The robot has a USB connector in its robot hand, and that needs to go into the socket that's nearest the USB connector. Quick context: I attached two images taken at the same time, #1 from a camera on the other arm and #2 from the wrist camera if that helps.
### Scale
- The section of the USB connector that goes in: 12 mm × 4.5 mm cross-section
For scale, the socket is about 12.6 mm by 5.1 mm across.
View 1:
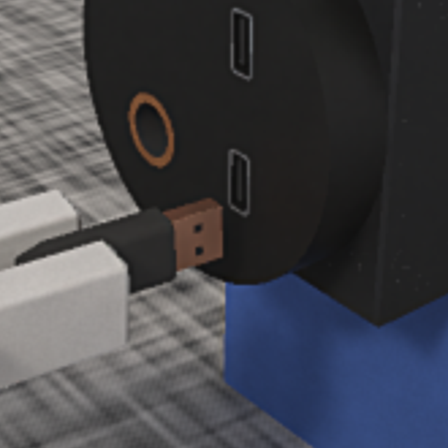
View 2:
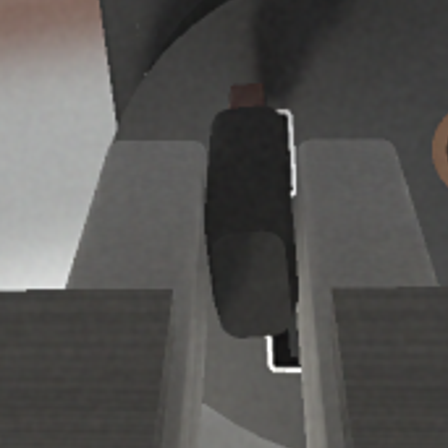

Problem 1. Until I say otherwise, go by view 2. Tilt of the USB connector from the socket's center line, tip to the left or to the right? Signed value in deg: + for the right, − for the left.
-7

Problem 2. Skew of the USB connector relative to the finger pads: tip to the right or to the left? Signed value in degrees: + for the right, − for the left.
0

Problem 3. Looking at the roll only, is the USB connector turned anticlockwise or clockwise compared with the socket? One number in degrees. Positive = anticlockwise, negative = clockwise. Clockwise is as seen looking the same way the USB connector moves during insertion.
1

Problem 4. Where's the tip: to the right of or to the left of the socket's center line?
Left

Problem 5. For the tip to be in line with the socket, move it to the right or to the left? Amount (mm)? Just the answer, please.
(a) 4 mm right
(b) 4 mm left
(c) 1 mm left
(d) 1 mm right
a

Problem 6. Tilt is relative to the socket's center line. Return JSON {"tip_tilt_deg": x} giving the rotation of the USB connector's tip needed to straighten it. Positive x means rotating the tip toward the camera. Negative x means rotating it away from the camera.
{"tip_tilt_deg": 4}

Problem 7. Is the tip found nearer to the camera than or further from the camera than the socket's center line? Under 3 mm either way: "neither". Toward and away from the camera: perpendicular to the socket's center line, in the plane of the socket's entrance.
Nearer

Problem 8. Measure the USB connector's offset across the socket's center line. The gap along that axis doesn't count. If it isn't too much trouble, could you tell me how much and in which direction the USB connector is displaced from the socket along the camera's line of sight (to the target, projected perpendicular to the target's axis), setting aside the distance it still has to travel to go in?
7 mm toward the camera
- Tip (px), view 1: [217, 227]
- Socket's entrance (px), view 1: [239, 182]
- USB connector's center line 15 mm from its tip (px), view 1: [152, 247]
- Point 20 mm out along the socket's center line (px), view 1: [160, 211]
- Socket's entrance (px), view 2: [272, 153]
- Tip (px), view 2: [251, 125]
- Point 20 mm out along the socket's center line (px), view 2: [254, 221]
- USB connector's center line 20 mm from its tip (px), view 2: [251, 187]
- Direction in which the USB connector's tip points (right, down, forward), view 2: [-0.02, -0.37, 0.93]
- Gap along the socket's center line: 7 mm
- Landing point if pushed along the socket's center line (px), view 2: [257, 105]
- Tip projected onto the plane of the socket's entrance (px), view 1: [243, 217]

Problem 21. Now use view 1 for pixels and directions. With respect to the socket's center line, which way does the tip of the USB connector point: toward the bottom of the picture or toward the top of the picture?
Down

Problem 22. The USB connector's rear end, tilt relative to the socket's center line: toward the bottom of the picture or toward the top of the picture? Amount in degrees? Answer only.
Up, 3°
